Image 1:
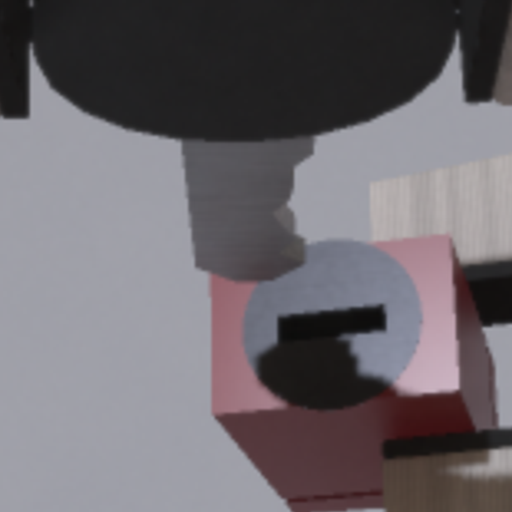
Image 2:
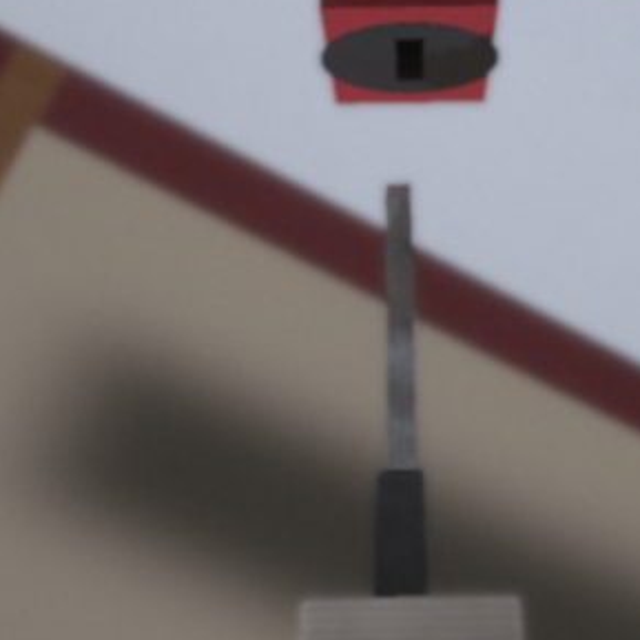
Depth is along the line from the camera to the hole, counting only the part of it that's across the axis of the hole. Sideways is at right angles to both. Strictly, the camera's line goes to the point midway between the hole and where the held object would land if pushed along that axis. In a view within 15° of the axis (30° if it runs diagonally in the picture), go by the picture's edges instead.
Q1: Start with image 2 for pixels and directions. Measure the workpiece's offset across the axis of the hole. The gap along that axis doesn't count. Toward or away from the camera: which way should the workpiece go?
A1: Toward the camera

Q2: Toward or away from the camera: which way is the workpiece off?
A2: Away from the camera

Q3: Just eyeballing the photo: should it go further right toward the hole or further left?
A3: It should go further right.

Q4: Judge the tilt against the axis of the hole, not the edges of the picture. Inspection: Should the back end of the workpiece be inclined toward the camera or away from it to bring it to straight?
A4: The back end should be inclined 13° away from the camera.

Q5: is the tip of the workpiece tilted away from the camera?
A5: yes
